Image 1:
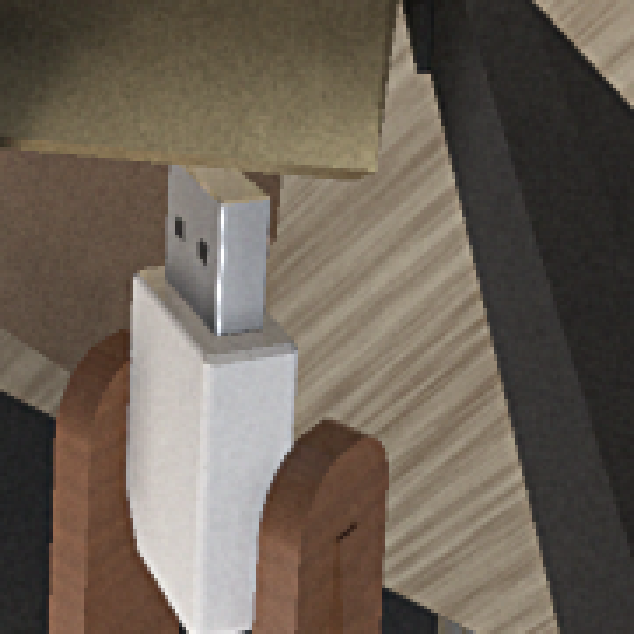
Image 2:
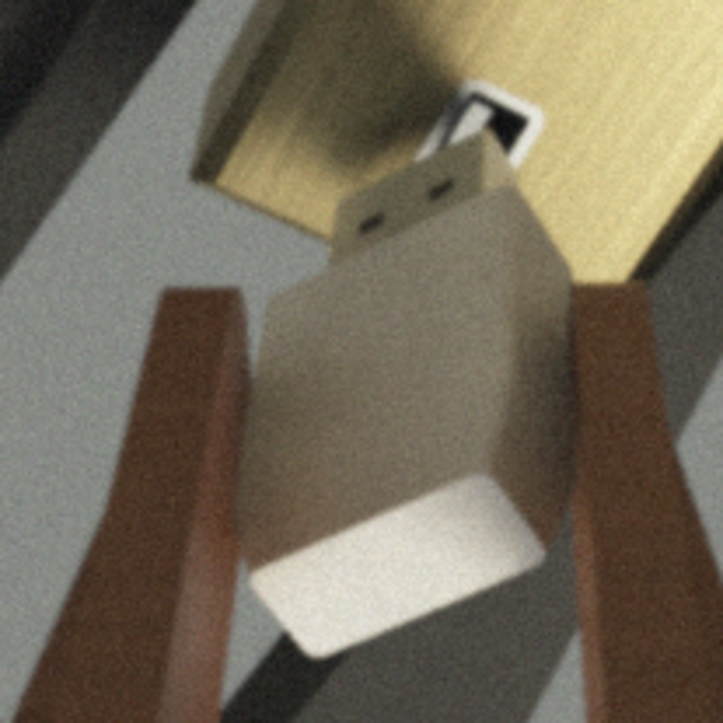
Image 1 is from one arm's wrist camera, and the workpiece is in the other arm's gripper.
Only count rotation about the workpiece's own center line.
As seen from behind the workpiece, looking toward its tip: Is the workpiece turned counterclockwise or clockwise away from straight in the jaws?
counterclockwise
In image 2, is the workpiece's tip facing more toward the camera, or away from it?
away
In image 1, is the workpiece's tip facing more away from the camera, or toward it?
toward
